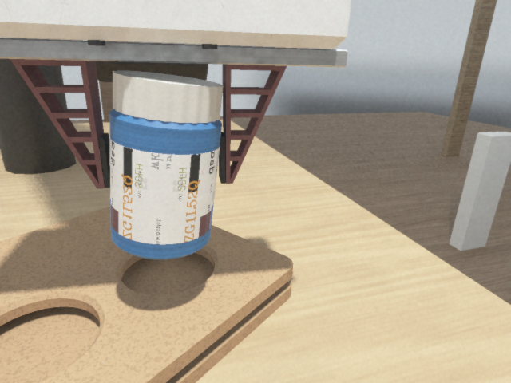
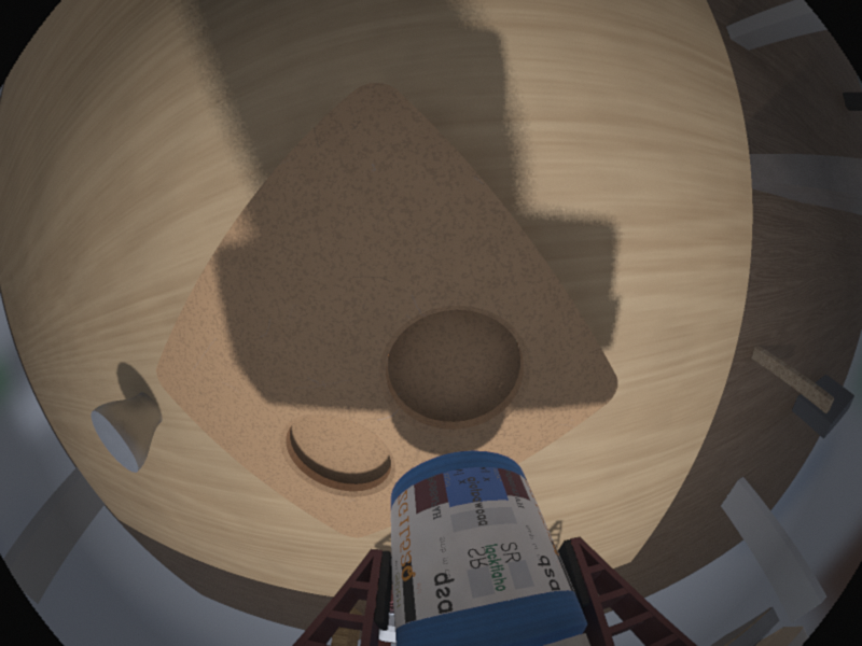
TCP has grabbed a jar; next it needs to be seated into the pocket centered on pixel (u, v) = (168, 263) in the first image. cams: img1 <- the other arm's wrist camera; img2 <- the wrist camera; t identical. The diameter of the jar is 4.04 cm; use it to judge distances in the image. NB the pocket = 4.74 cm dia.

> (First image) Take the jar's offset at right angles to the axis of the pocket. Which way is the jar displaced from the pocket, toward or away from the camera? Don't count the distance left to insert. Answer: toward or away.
toward
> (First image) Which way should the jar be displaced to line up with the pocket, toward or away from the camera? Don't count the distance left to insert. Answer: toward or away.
away
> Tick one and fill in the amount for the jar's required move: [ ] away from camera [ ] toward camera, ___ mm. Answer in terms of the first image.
Away from camera, 23.3 mm
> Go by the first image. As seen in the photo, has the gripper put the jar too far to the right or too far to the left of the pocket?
It has put it too far to the left.
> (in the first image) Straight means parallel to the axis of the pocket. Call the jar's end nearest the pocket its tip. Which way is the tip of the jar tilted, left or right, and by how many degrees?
Left, 6 degrees
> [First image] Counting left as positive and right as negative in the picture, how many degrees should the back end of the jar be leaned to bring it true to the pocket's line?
6°
